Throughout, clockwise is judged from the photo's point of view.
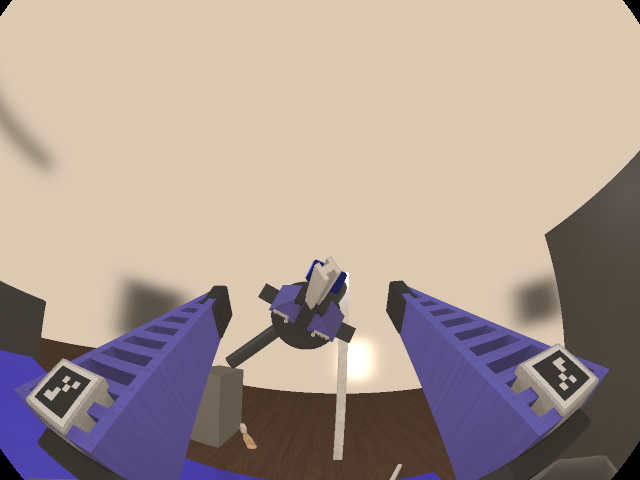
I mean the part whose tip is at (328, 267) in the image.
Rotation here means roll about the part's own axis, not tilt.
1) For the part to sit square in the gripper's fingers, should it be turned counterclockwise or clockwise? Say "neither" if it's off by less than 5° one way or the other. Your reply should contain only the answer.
counterclockwise
